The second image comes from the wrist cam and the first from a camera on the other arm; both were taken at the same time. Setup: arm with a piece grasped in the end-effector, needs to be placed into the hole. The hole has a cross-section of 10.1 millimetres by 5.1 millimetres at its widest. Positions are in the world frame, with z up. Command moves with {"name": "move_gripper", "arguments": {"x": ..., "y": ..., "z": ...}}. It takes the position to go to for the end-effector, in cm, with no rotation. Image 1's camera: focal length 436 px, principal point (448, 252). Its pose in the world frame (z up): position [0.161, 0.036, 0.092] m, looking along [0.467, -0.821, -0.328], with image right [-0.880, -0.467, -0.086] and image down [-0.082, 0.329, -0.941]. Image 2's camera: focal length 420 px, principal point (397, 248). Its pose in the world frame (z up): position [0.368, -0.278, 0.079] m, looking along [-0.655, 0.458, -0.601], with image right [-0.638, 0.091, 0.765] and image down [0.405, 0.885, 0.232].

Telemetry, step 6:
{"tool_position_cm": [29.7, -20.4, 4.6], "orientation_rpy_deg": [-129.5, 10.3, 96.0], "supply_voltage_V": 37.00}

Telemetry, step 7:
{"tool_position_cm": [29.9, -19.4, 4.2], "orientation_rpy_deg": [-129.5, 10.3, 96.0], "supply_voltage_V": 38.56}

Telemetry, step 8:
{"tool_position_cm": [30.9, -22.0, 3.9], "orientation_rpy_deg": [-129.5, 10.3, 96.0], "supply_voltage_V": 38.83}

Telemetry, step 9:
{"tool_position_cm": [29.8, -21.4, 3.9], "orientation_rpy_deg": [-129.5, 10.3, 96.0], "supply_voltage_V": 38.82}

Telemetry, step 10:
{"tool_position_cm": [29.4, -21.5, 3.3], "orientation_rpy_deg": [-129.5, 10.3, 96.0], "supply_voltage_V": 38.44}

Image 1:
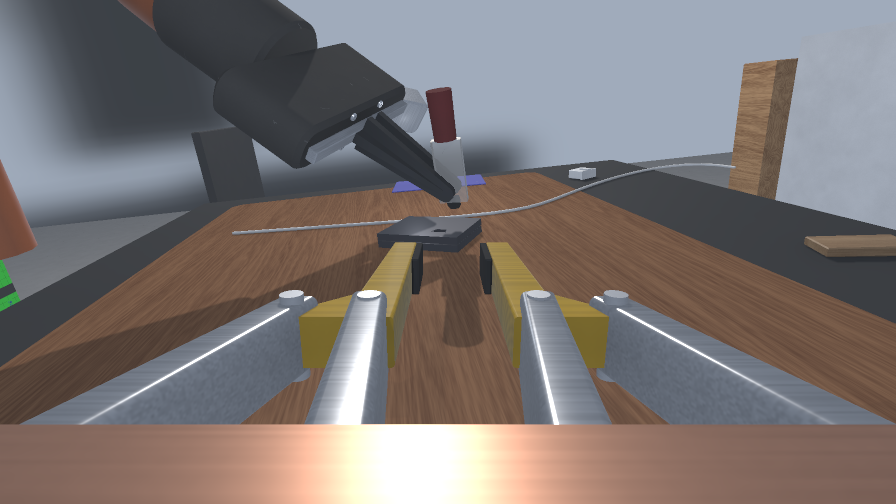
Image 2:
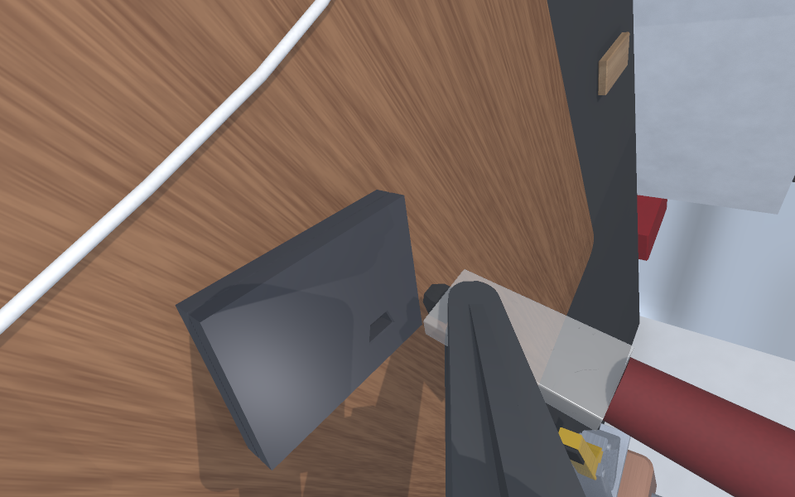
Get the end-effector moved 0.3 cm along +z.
{"name": "move_gripper", "arguments": {"x": 29.4, "y": -21.5, "z": 3.6}}
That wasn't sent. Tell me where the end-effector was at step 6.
[29.7, -20.4, 4.6]
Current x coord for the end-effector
29.4
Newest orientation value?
[-129.5, 10.3, 96.0]
